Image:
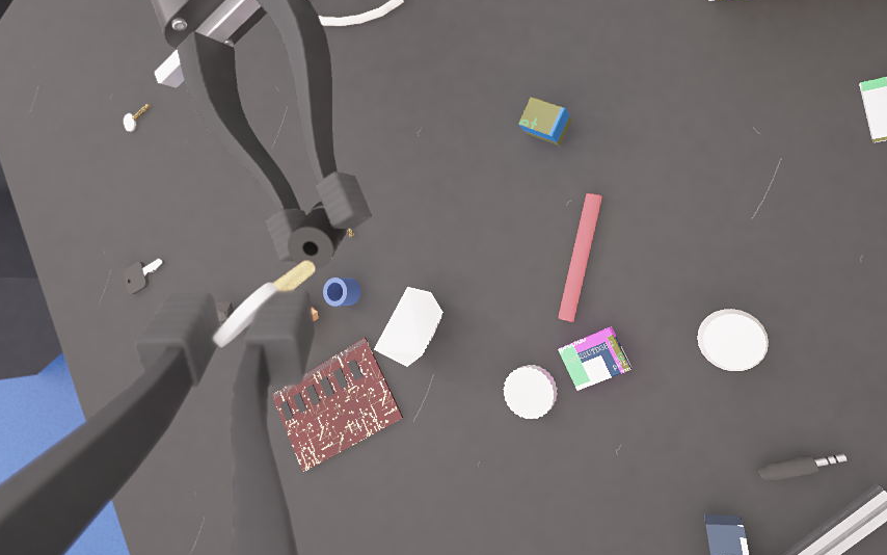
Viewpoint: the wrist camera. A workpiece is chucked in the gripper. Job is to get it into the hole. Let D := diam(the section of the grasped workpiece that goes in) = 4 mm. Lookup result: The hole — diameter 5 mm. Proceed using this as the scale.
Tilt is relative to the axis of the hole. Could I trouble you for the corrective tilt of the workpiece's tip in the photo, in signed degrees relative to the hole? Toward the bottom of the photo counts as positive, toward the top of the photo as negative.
-6.0°

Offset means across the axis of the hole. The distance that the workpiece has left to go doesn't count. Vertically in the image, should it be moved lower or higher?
Lower

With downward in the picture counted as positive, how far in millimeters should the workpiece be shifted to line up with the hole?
+7.2 mm

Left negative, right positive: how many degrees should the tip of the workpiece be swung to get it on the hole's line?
-9.5°

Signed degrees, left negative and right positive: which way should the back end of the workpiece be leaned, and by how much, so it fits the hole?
+9.5°

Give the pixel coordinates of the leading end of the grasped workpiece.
[308, 267]

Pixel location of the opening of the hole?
[310, 248]

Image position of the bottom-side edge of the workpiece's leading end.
[308, 274]

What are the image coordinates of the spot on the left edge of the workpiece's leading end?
[301, 266]

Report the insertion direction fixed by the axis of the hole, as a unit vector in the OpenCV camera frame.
[0.09, -0.41, 0.91]

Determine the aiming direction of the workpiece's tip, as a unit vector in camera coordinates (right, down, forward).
[0.25, -0.30, 0.92]

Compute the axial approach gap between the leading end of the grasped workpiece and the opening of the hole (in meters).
0.0270

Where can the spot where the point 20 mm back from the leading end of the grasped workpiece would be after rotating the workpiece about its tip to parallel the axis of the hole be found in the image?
[282, 307]

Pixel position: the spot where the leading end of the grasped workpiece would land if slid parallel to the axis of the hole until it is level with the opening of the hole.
[333, 227]

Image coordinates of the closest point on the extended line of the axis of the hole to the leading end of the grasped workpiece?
[281, 291]
